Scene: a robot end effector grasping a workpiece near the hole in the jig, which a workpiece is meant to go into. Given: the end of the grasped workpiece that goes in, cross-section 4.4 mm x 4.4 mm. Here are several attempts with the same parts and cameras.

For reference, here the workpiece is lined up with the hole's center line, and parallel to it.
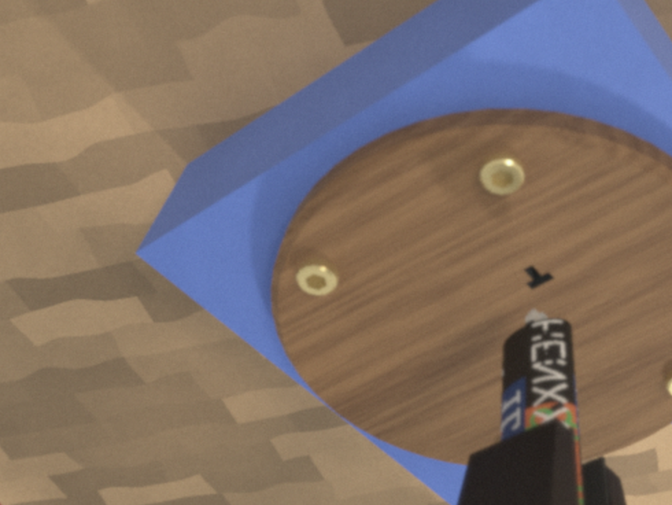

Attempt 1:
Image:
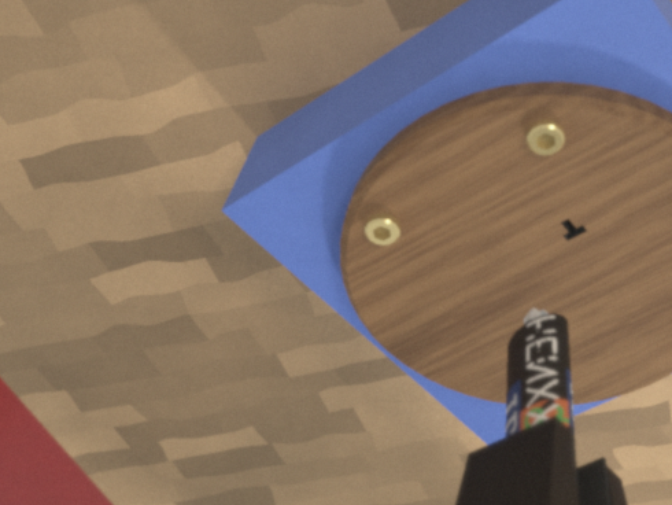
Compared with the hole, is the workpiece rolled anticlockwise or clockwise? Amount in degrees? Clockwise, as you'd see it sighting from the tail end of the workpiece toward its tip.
anticlockwise, 15.2 degrees
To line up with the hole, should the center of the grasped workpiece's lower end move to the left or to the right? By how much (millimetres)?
right, 6.8 mm
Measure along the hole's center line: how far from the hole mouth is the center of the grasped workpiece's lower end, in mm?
29.2 mm

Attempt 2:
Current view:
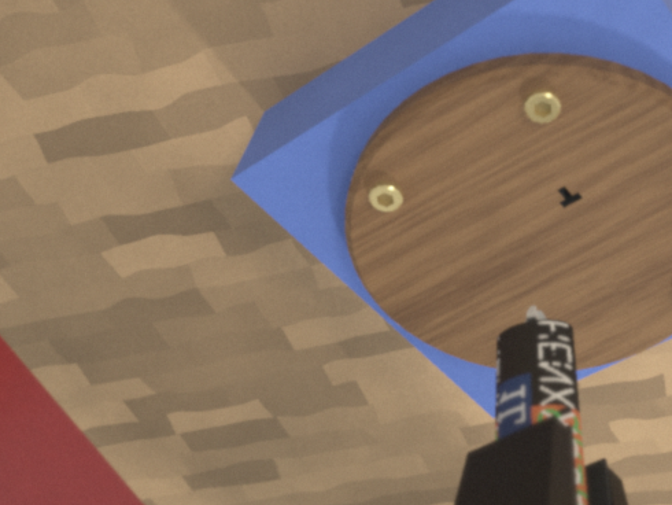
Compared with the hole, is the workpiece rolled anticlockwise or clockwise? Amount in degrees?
clockwise, 19.8 degrees
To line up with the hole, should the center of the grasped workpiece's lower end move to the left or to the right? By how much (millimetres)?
right, 7.0 mm
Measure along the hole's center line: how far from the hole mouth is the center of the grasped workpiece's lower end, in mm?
37.7 mm

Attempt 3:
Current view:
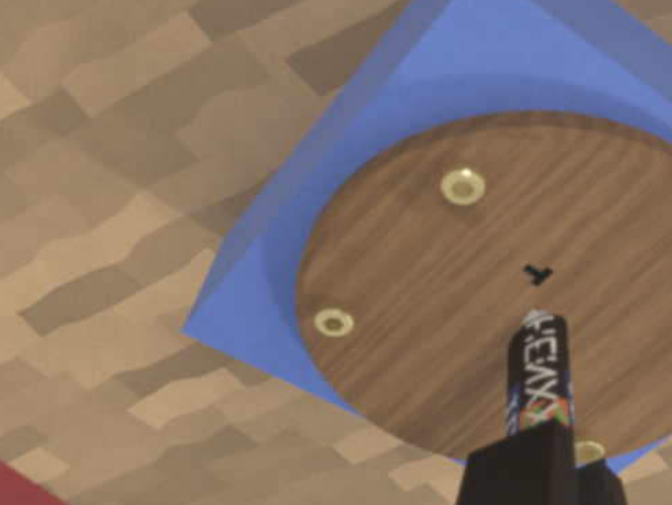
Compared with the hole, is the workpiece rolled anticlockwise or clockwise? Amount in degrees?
0.0 degrees
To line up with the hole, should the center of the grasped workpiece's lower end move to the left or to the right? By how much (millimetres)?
0.0 mm
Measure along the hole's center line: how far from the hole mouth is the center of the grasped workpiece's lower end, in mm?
9.1 mm

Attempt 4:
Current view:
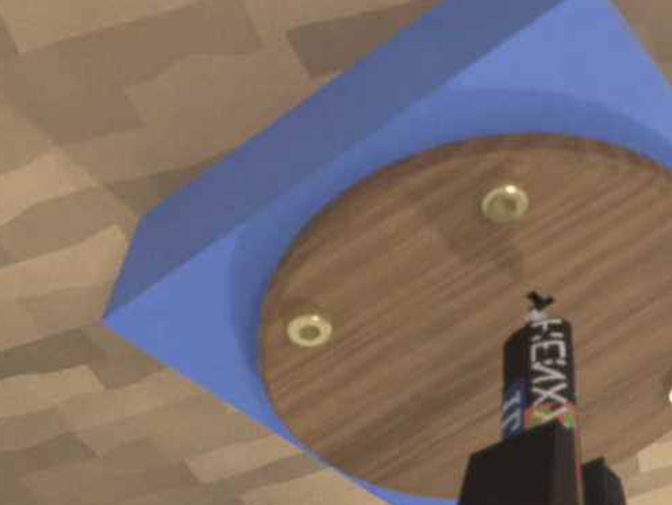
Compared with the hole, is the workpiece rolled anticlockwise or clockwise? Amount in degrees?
anticlockwise, 1.2 degrees
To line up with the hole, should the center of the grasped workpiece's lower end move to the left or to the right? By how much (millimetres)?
right, 0.6 mm
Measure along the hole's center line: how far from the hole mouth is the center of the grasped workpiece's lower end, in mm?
3.7 mm

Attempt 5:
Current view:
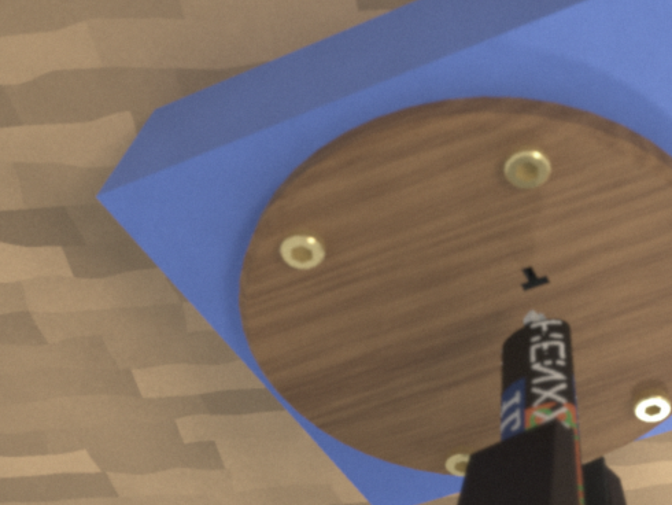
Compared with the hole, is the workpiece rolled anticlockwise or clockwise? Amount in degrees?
anticlockwise, 11.4 degrees
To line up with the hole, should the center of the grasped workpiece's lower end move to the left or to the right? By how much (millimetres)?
left, 0.1 mm
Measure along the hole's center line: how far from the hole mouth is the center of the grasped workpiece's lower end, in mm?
4.6 mm
